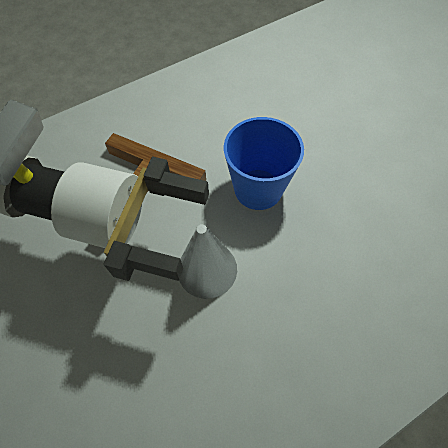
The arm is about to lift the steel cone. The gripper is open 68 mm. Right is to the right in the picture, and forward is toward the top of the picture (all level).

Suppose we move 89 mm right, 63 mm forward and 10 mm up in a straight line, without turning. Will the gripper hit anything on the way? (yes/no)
yes
